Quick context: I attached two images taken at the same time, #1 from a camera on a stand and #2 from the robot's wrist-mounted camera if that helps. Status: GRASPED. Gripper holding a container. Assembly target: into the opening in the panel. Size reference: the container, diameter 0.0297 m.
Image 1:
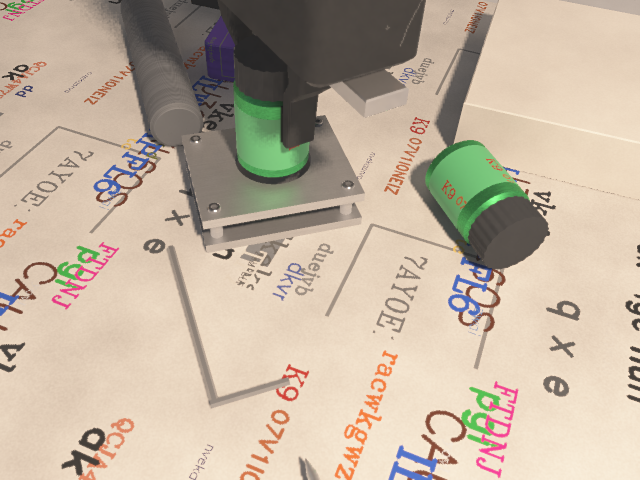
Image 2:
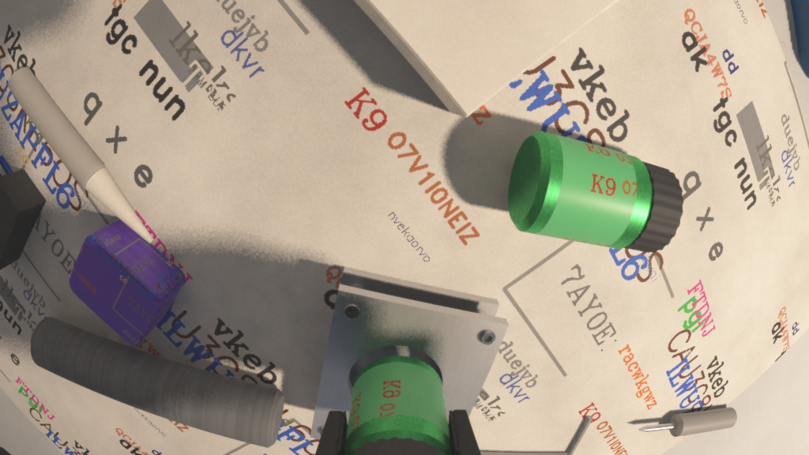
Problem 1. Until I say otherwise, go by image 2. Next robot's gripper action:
It's lined up and straight, so push it straight in.
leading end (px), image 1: (273, 157)
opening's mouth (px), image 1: (273, 159)
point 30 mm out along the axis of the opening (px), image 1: (272, 98)
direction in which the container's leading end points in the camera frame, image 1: [-0.05, 0.69, 0.72]
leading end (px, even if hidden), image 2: (397, 387)
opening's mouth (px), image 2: (395, 383)
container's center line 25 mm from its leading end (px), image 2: (397, 441)
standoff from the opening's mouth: 2 mm
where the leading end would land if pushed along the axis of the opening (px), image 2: (397, 385)
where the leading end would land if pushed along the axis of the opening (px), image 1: (273, 160)
